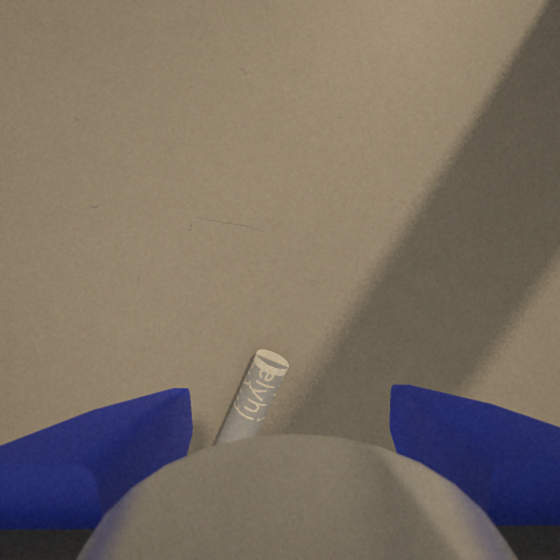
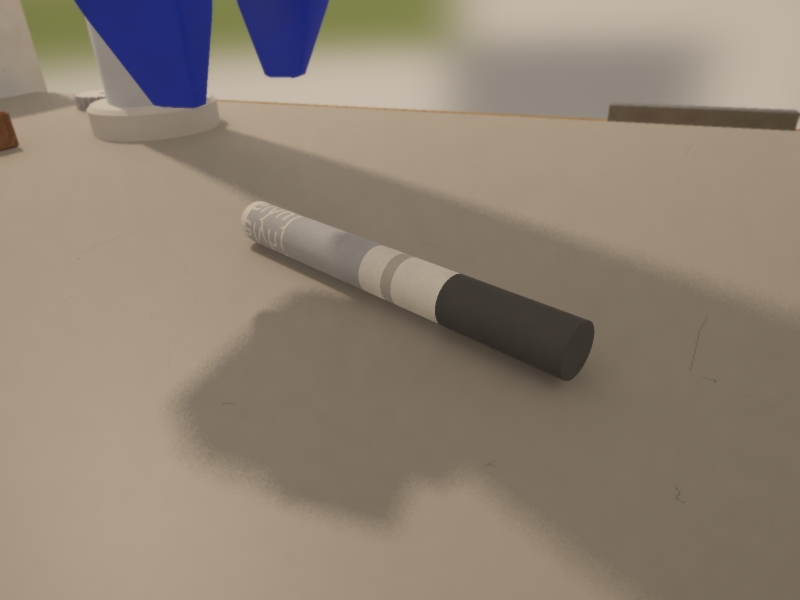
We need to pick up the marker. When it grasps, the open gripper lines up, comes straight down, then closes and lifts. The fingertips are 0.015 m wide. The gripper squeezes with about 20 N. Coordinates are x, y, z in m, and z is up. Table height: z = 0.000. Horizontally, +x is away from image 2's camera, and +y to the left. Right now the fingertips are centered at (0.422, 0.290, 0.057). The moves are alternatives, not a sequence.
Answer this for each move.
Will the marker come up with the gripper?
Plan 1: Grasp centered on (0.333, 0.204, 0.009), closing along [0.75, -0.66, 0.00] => Yes.
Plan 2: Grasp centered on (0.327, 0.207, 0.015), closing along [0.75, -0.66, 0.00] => No.
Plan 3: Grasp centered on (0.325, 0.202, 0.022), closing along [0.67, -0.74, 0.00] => No.
